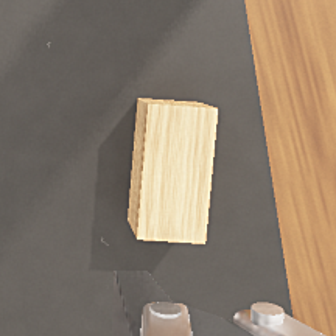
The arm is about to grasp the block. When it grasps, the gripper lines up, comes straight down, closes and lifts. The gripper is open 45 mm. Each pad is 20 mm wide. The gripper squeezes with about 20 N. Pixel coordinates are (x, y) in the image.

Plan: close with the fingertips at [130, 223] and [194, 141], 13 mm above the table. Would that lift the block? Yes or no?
No
